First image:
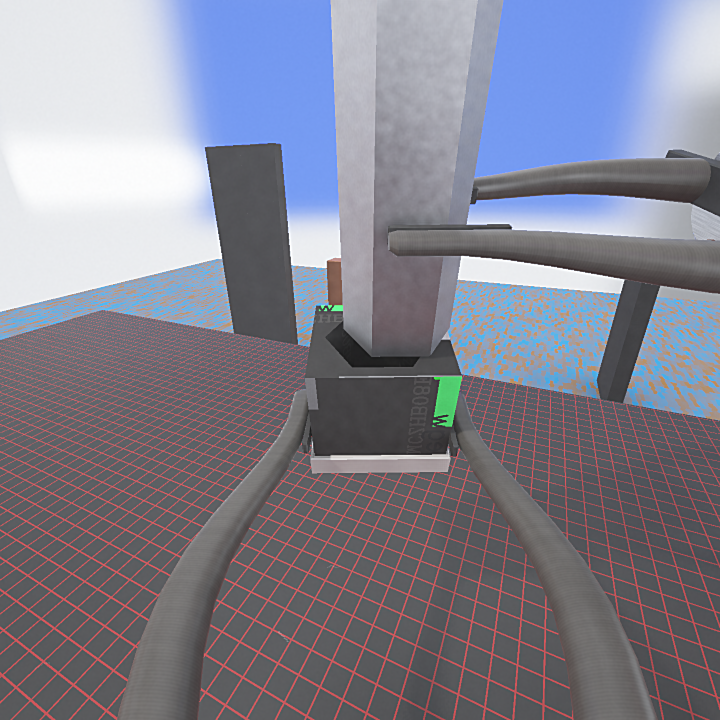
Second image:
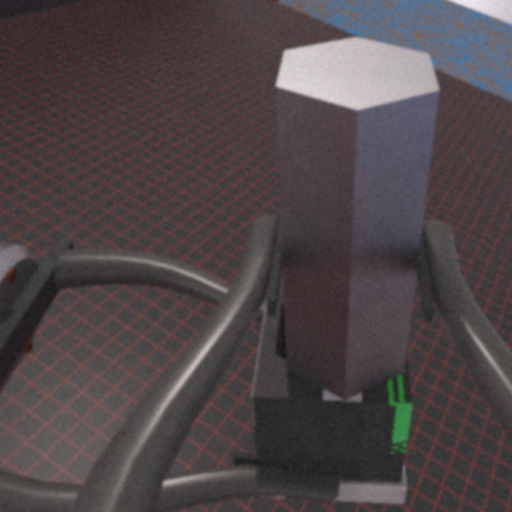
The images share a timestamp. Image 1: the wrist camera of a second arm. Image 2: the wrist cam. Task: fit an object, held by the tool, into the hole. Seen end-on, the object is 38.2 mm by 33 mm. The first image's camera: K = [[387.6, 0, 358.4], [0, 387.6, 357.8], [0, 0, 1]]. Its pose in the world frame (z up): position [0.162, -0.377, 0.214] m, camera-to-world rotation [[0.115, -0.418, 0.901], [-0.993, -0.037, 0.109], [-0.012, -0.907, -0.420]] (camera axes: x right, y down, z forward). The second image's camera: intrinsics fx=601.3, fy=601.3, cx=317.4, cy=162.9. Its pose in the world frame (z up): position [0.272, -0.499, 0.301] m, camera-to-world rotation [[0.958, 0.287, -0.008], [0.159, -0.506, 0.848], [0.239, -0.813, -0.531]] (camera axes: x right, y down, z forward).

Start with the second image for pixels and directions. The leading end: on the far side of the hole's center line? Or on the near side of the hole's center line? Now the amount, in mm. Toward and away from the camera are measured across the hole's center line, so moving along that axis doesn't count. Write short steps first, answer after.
The second image: leading end at (345, 344), hole at (333, 330)
The first image: leading end at (396, 328), hole at (380, 336)
Let g be the gap along the axis, d the offset away from the second image's camera, and s the offset to the right in the second image
s ≈ 3.7 mm
In the second image it looks -3.8 mm out along the axis: 0.67 g + 0.74 d - 0.01 s = -3.8
In the first image it looks 5.9 mm across the axis (right is positive): -1.0 d - 0.06 s = 5.9
Solving: g = 1.1 mm, d = -6.1 mm
So: 6.1 mm to the near side
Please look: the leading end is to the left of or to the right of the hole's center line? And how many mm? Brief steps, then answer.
Leading end at (345, 344), hole at (333, 330)
Gap along the axis ≈ 1.1 mm
Pushed straight in, it lands at (345, 346)
Its miss has a component of 12.4 px right
Scale that way ≈ 3.34 px/mm
Offset = 12.4 / 3.34 = 3.7 mm
So: 3.7 mm right
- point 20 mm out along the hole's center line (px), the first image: (381, 285)
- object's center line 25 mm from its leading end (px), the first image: (400, 263)
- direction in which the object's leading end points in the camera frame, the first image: [0.01, 0.78, 0.62]
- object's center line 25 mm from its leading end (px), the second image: (347, 281)
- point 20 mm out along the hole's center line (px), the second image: (334, 281)
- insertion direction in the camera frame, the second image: [0.00, 0.84, 0.54]
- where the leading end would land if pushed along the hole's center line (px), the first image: (396, 330)
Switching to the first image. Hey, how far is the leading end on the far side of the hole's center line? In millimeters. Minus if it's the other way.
4.2
